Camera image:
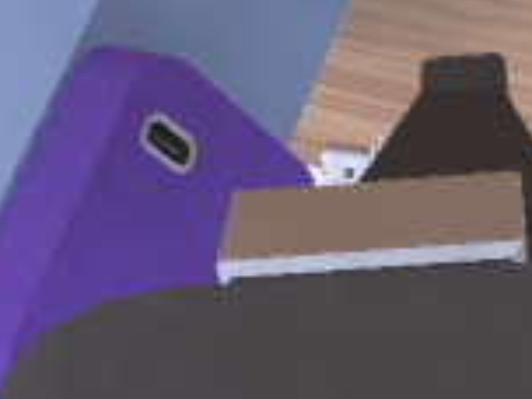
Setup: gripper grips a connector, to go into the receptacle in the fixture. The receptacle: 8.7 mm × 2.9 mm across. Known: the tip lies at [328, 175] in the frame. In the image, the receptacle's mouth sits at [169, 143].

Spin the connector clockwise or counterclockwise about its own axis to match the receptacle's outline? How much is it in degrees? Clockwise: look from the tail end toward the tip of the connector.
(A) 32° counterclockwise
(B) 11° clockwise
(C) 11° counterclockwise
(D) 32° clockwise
A
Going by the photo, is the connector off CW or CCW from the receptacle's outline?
It's off 32° CW.
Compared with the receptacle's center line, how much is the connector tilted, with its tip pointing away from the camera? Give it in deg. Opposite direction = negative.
-8
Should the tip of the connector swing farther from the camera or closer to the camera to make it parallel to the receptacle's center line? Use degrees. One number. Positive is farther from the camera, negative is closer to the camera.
8
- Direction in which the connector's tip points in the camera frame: [-0.94, -0.10, 0.33]
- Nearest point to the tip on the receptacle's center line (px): [327, 175]
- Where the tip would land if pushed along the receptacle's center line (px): [170, 143]
